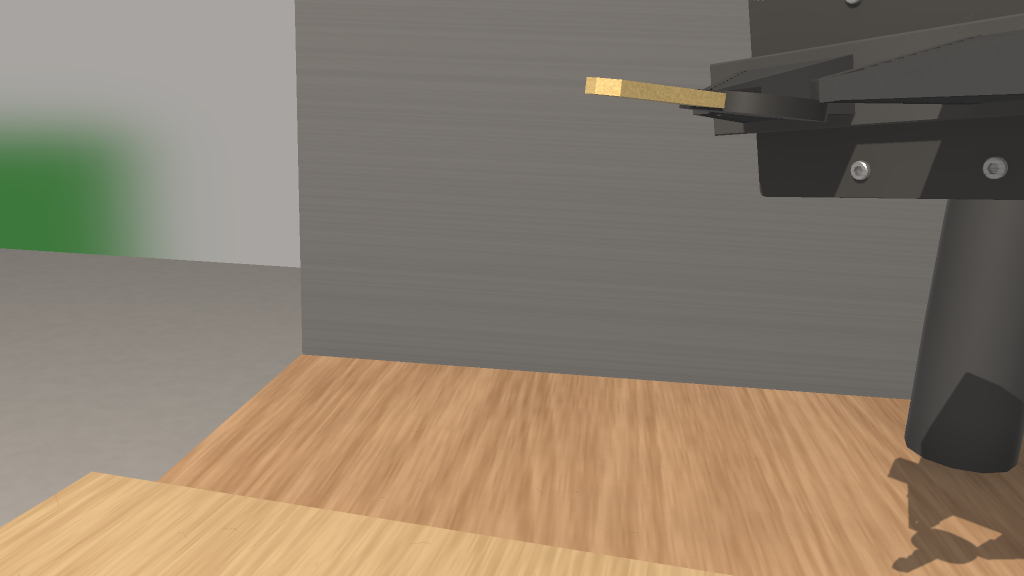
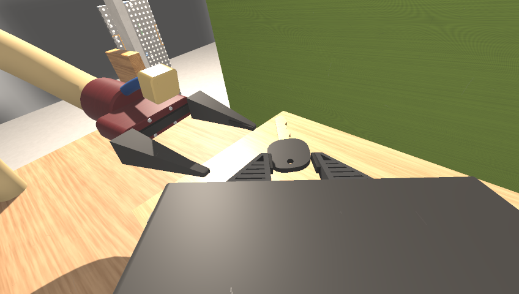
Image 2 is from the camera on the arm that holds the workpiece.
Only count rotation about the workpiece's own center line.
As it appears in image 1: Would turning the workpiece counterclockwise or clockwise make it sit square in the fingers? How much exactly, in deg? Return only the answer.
8° counterclockwise
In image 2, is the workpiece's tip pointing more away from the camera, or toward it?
Away
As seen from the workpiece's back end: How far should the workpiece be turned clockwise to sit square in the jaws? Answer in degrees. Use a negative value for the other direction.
8
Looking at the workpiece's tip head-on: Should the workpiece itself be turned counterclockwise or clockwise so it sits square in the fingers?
Counterclockwise
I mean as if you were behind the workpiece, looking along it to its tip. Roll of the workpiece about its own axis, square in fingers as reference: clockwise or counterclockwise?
Counterclockwise
